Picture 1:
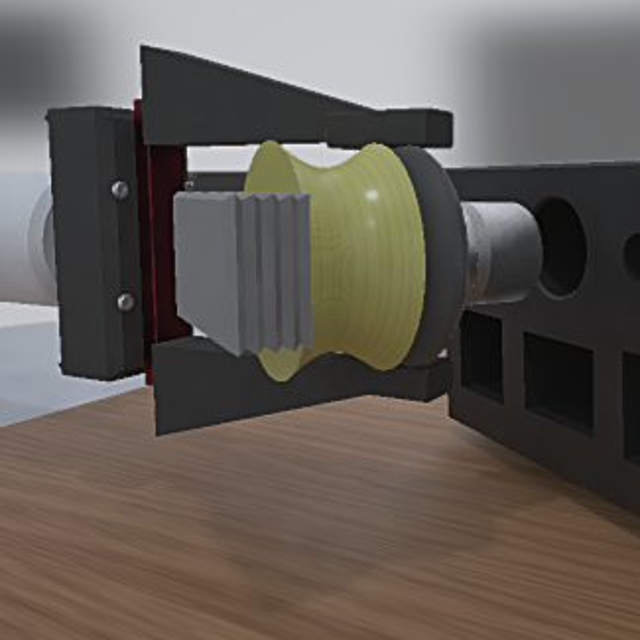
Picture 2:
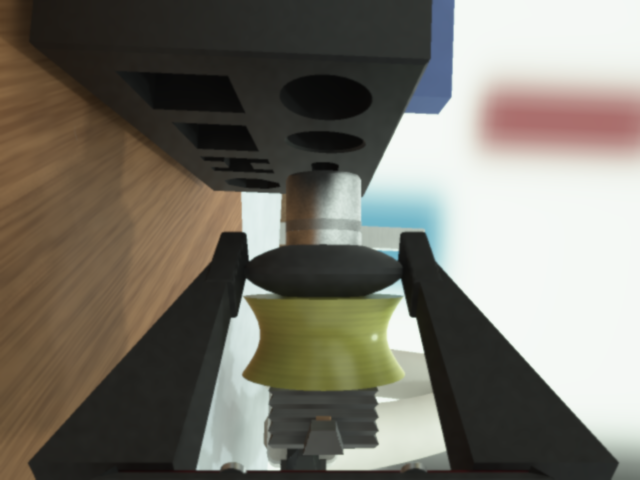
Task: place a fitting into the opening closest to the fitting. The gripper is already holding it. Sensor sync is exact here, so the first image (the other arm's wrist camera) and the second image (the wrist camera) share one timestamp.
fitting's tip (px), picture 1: (515, 252)
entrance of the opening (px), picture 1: (554, 248)
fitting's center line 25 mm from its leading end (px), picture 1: (437, 255)
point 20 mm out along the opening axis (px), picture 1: (495, 253)
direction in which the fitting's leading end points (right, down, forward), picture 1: [0.88, -0.06, 0.46]
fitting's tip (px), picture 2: (323, 177)
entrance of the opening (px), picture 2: (325, 143)
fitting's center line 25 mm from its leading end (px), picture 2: (323, 245)
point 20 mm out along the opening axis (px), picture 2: (322, 195)
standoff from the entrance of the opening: 13 mm
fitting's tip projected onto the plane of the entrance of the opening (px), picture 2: (325, 142)
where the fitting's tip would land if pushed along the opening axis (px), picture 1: (554, 248)
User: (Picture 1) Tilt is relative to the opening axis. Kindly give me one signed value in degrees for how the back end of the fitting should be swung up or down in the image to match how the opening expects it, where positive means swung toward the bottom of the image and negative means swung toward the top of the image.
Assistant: +2°
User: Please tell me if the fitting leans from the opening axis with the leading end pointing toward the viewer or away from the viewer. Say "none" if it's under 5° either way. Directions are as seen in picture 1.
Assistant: none
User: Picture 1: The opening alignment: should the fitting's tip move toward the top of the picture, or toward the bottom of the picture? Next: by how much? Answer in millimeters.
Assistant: 0 mm
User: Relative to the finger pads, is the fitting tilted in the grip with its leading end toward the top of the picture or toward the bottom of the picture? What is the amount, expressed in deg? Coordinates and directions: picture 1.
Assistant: 0°
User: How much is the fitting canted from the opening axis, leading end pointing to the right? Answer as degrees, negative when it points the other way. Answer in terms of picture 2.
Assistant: -3
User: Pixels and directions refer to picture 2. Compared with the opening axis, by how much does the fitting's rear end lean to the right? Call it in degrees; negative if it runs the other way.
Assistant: 3
